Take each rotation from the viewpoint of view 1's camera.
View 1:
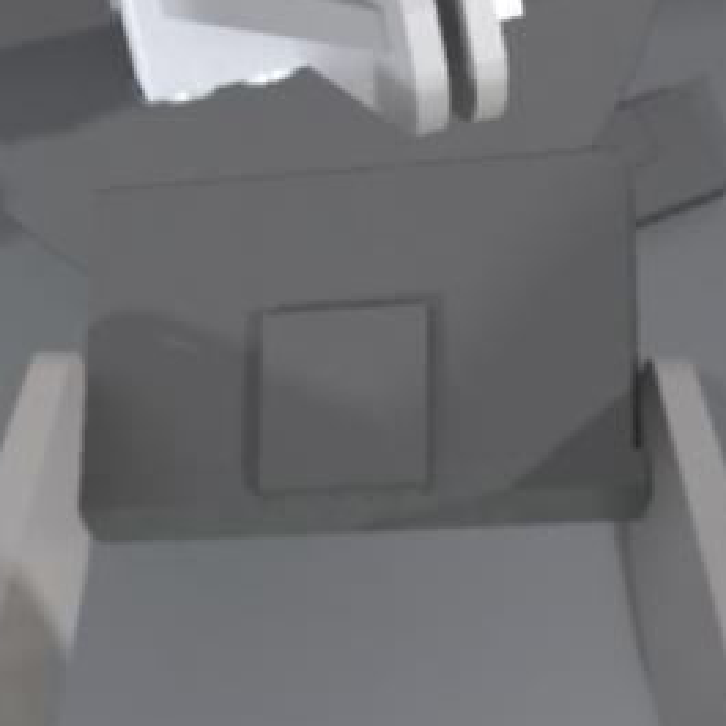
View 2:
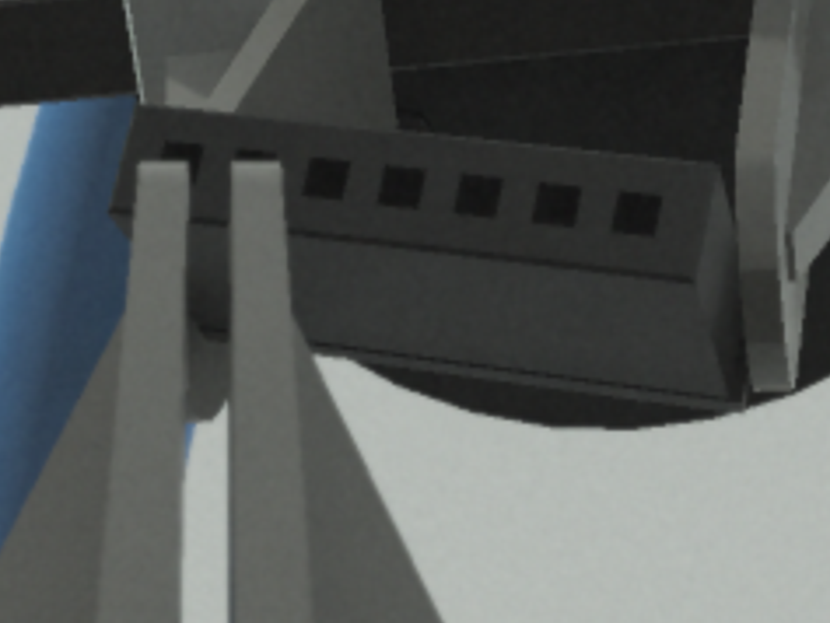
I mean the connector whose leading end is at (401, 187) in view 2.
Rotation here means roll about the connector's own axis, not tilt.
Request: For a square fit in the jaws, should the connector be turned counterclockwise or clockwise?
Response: Clockwise

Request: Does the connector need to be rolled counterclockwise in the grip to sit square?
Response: No

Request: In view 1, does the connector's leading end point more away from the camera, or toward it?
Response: Away
